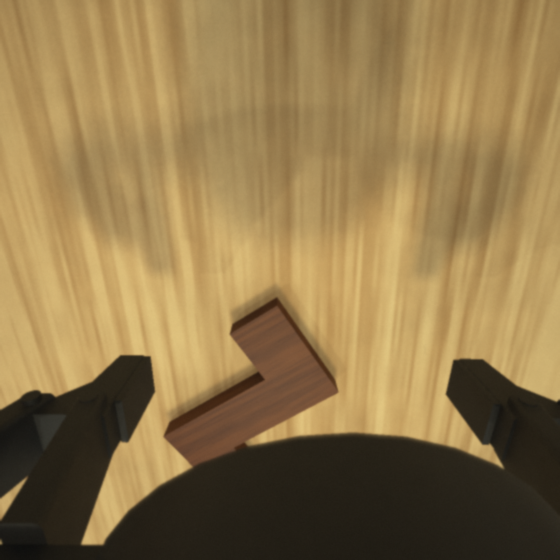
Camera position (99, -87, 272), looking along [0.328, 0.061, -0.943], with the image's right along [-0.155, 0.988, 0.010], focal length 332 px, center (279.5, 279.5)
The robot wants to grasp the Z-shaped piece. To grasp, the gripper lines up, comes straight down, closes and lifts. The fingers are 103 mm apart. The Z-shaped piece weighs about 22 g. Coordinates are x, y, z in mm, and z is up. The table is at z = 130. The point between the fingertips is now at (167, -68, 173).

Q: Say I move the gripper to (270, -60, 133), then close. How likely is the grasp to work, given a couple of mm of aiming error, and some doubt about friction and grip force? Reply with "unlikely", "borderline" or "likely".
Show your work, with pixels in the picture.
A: Open fingertips: (187, 485) and (369, 486)
Their height above the table: 3 mm
Way in: clear.
The fingers overlap it by 7 mm from their tips.
They meet a corner or a slope.
That's too steep for friction to hold.
Answer: unlikely

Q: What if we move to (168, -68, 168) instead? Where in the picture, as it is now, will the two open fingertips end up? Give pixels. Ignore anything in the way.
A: (158, 366) and (440, 369)

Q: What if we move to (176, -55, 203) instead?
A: (163, 473) and (536, 475)
